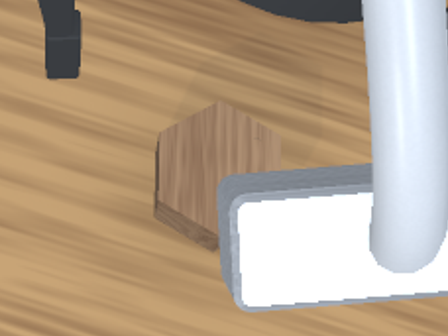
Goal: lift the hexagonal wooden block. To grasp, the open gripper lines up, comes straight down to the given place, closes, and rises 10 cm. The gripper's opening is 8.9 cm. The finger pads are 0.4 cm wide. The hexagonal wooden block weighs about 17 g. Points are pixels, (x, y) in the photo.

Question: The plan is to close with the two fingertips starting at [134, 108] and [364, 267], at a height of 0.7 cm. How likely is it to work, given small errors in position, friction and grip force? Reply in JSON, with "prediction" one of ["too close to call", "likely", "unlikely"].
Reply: {"prediction": "too close to call"}
